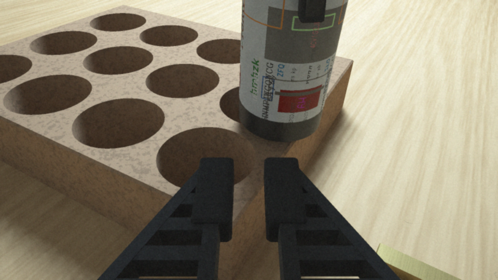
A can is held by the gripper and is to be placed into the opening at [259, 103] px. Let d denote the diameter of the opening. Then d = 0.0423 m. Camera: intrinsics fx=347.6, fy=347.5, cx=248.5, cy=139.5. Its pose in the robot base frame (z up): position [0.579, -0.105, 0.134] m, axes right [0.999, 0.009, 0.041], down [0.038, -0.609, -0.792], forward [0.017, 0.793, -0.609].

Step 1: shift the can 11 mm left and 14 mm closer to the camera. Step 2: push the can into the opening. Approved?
No. That move goes the wrong way. Swing the can's upper end 4 degrees farther from the camera, pivoting on its lower end. Shift the can 11 mm left and 14 mm farther from the camera. Then slide it straight in.
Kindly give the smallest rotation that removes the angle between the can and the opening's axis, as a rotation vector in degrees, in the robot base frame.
[-4, 0, 0]
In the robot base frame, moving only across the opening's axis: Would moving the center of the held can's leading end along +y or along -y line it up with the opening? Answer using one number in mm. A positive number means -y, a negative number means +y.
-15
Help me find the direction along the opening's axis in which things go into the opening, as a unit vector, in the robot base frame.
[0.00, 0.00, -1.00]
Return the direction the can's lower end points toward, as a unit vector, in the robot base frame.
[0.00, 0.08, -1.00]
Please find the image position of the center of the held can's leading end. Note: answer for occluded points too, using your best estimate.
(278, 117)
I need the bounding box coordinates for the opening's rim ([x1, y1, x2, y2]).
[219, 84, 299, 126]
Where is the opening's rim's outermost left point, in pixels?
(219, 100)
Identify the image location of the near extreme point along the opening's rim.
(256, 126)
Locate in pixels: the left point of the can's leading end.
(242, 114)
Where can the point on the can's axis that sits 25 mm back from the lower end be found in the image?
(284, 73)
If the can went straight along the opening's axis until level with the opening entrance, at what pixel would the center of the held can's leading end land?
(278, 120)
